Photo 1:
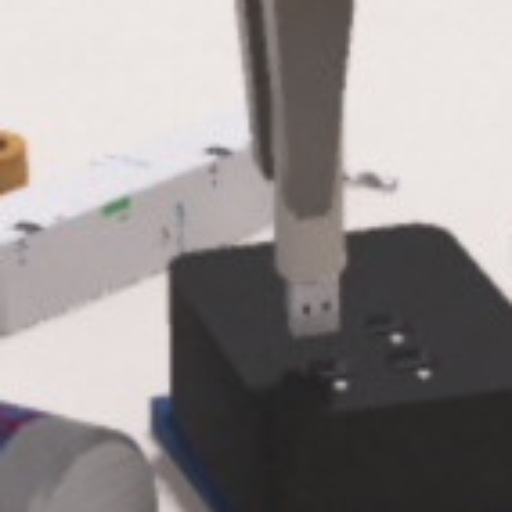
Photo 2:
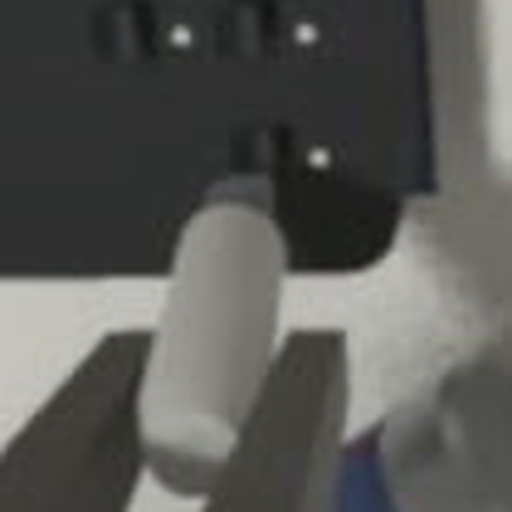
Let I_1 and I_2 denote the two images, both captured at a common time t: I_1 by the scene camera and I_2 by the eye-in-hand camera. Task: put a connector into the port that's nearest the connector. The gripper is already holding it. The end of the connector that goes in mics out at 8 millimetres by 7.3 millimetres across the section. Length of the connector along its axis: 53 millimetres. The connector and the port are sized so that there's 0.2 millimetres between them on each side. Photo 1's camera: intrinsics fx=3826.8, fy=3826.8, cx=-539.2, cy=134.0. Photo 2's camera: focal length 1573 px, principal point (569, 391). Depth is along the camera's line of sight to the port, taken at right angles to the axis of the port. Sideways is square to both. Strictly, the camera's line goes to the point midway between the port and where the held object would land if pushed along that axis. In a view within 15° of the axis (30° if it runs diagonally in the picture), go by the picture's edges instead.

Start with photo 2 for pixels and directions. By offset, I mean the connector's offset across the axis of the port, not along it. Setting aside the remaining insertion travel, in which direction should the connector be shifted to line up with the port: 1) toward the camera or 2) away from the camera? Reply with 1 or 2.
1

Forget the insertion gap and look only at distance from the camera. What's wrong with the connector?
Too far from the camera.

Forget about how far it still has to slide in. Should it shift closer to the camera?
Yes

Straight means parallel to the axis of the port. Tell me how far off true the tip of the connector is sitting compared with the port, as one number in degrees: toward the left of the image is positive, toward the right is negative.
6°

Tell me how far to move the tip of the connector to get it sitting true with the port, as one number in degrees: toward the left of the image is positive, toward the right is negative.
-6°

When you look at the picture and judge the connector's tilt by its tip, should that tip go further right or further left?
The tip should go further right.
